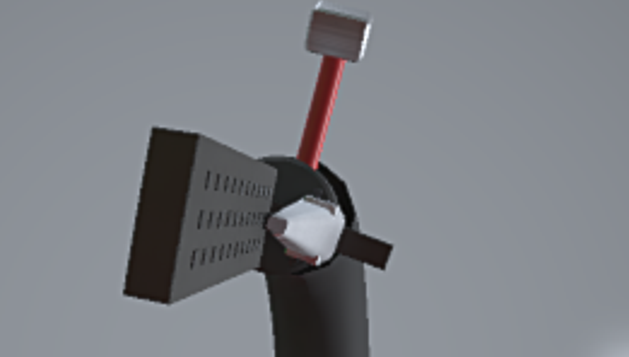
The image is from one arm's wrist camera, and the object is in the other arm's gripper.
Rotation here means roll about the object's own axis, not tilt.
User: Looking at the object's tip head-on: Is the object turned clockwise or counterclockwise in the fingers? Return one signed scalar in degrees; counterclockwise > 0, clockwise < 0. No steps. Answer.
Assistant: 9

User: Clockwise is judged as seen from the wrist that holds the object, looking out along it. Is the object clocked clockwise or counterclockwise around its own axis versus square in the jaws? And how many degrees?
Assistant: Clockwise, 9°
